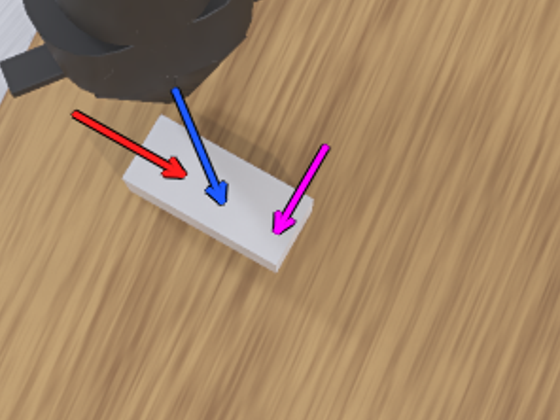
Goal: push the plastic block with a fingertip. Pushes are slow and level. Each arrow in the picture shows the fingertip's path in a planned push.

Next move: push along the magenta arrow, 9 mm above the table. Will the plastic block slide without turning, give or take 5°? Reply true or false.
false
